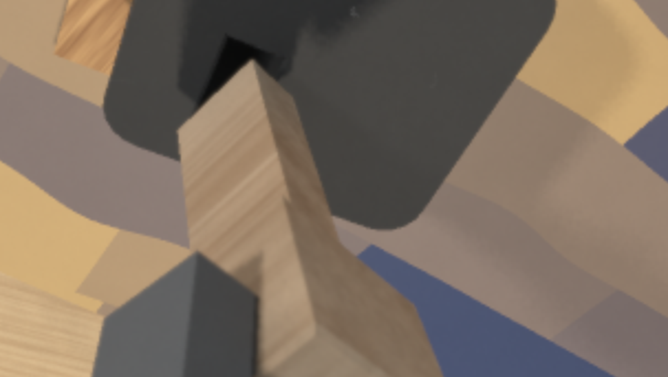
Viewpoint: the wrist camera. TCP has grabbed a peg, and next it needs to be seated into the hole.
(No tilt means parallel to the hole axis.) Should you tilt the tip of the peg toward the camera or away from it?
toward
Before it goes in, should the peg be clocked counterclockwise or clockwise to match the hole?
counterclockwise
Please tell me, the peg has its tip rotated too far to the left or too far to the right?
Too far to the left.
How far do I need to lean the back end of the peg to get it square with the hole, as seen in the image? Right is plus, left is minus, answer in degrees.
-8°
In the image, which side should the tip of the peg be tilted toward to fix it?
Right
